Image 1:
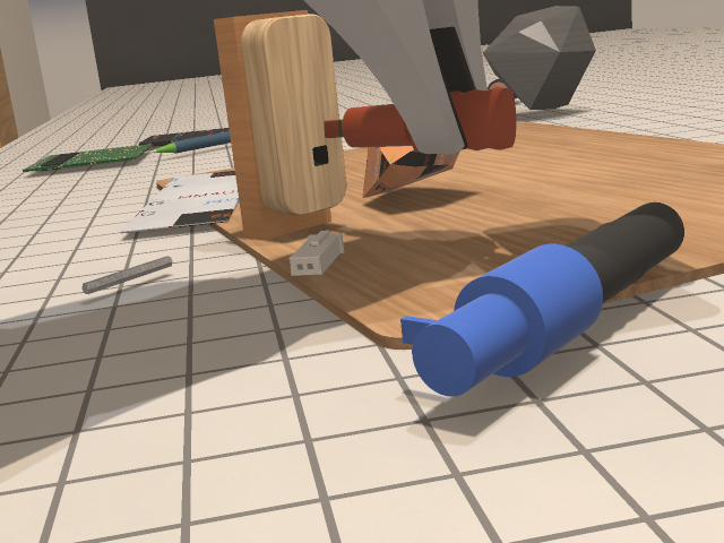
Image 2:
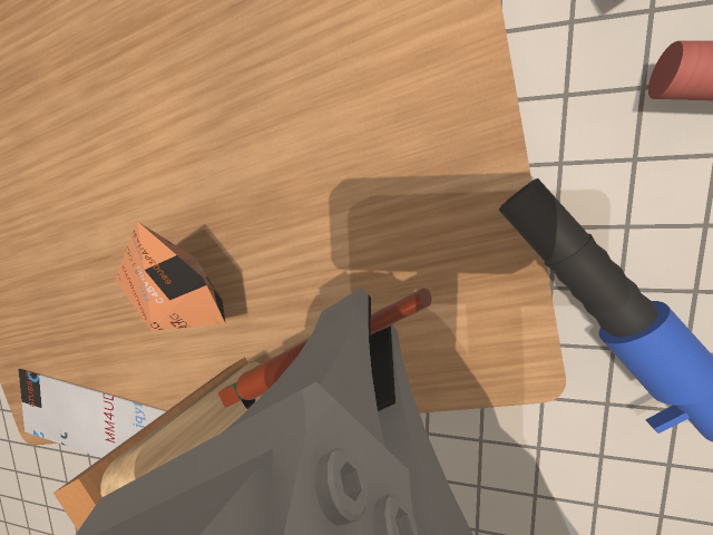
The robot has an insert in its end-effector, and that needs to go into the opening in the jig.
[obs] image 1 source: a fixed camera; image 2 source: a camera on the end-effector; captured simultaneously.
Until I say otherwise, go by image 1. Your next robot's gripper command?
Swing the insert's rear end 3° toward the bottom of the picture and 2° further from the camera, pivoting on its tip. Turn it 6° anticlockwise, as seen from its rear end. Shift the insert 9.0 mm toward the bottom of the picture and 3.7 mm nearer to the camera. Then slide it straight in.

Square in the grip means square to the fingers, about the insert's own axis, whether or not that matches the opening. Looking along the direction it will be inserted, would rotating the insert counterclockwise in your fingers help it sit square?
Yes

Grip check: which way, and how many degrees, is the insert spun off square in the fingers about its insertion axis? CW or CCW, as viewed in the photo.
CW 27°
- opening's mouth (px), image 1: x=320, y=155
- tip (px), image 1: x=331, y=129
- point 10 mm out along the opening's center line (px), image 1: x=339, y=156
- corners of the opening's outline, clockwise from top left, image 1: x=312, y=147, x=326, y=144, x=329, y=163, x=314, y=166
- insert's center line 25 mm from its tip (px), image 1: x=379, y=126
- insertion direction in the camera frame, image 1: [-0.66, -0.13, 0.74]
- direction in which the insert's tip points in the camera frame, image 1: [-0.63, -0.08, 0.77]
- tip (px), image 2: x=226, y=396
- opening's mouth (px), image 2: x=247, y=397
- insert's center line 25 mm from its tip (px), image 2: x=278, y=370
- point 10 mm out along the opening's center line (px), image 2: x=266, y=387
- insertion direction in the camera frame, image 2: [-0.82, 0.50, 0.29]
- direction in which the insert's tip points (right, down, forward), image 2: [-0.81, 0.47, 0.35]
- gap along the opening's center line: 0.3 mm
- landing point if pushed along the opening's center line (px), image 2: x=226, y=397
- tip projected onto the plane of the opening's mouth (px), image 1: x=330, y=129

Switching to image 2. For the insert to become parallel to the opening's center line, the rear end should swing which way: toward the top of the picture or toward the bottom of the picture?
up

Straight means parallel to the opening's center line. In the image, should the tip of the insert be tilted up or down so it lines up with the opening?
down
